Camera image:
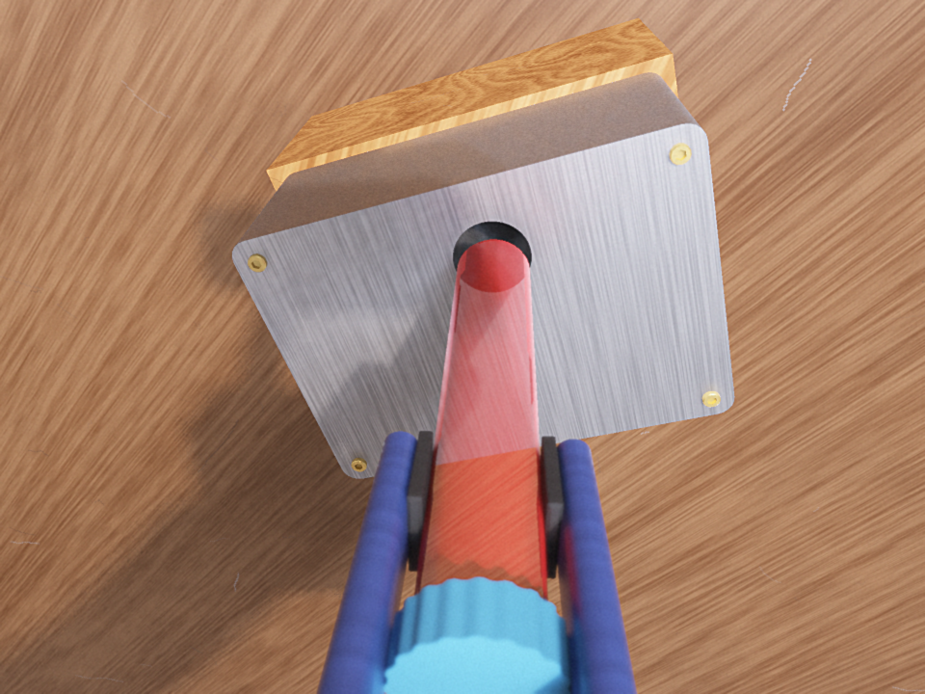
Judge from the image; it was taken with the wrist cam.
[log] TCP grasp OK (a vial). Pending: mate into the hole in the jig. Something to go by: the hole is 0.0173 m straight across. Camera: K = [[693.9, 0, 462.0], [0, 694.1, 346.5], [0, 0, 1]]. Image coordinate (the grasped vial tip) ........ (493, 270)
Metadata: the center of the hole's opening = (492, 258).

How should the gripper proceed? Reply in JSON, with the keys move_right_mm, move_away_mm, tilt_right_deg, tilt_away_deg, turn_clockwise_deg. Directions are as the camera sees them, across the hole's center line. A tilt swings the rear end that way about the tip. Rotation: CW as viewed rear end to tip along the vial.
{"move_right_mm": -0.4, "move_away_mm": 0.2, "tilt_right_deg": 0, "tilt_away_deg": 0, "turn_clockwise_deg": 0}
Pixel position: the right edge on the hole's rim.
(531, 259)
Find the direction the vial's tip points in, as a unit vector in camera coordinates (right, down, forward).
[0.05, -0.55, 0.83]
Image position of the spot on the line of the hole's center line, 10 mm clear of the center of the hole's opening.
(491, 279)
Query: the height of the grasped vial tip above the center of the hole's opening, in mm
6.4 mm
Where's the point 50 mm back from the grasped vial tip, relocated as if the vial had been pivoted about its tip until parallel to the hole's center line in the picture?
(487, 424)
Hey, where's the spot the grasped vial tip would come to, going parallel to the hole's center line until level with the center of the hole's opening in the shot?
(493, 257)
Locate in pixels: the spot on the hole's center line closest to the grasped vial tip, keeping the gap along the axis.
(491, 271)
